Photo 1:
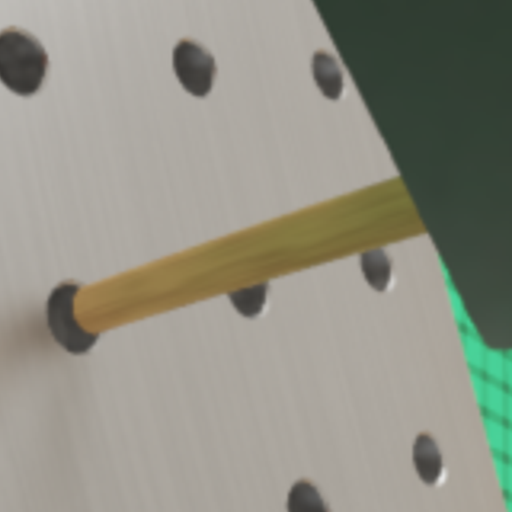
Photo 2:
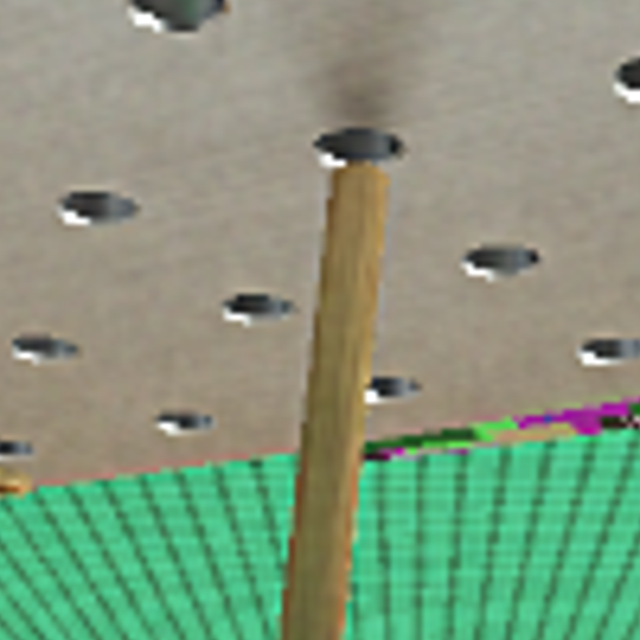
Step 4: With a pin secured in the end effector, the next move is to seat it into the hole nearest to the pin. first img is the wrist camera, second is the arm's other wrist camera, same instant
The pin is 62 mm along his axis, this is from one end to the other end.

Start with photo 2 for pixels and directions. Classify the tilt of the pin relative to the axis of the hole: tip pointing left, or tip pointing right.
right

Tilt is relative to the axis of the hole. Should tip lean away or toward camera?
toward
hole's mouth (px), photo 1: (76, 317)
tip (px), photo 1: (91, 309)
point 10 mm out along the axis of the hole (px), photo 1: (152, 288)
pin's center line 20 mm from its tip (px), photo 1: (246, 257)
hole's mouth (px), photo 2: (359, 149)
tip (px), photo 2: (360, 176)
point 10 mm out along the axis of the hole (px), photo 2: (356, 277)
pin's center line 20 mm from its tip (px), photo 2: (332, 436)
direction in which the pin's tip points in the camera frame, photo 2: [0.12, -0.86, 0.49]
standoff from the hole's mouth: 2.2 mm
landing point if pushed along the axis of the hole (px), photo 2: (360, 148)
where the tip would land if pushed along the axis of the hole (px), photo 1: (76, 315)
